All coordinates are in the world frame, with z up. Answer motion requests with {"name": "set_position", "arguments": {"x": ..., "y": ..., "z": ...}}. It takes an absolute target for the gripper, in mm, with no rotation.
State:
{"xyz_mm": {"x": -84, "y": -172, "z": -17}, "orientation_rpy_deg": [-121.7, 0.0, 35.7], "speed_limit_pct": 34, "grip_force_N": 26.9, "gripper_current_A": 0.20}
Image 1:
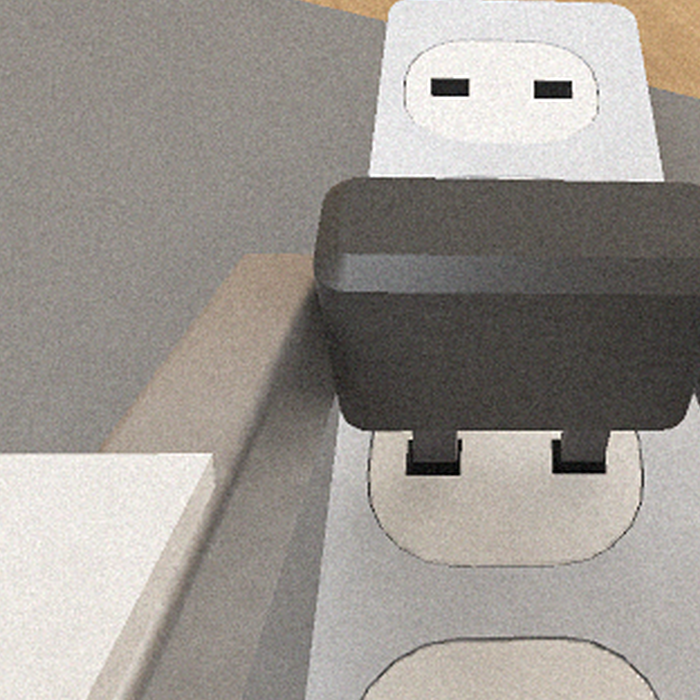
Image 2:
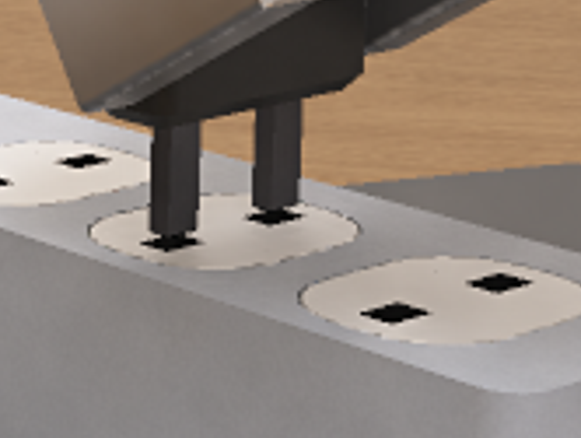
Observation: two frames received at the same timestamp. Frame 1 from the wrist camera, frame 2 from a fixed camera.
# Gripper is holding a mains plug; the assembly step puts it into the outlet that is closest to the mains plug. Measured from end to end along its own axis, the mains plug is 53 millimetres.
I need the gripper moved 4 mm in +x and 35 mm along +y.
{"name": "set_position", "arguments": {"x": -80, "y": -137, "z": -17}}

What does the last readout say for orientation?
[-121.7, 0.0, 35.7]
